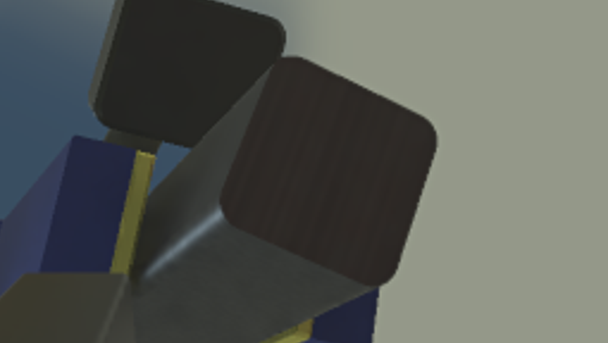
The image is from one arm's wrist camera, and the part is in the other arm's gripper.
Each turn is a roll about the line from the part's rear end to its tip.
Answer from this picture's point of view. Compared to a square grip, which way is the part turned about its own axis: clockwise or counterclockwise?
clockwise
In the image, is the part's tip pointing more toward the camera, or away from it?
toward
